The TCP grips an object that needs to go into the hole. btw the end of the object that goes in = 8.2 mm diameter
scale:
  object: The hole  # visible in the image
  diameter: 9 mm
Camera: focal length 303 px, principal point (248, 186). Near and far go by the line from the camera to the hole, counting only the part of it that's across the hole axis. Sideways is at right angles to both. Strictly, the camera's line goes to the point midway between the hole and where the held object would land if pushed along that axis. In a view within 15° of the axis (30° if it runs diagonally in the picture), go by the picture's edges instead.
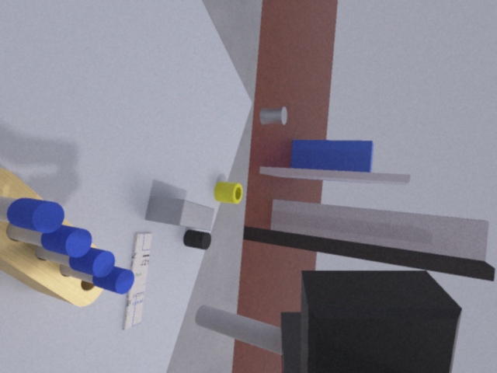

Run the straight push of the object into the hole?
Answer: Yes. It's lined up and straight, so slide it straight in.
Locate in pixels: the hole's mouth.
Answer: (89, 280)
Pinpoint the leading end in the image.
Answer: (200, 314)
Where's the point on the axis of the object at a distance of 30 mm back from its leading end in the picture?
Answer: (271, 337)
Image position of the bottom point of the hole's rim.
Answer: (85, 290)
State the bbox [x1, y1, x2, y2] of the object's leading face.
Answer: [195, 304, 205, 324]
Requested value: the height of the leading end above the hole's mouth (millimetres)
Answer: 64.3 mm
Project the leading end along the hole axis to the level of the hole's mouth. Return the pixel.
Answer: (89, 281)
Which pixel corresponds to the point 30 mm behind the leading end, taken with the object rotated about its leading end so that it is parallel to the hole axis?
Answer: (270, 336)
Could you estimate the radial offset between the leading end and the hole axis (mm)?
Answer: 0.0 mm
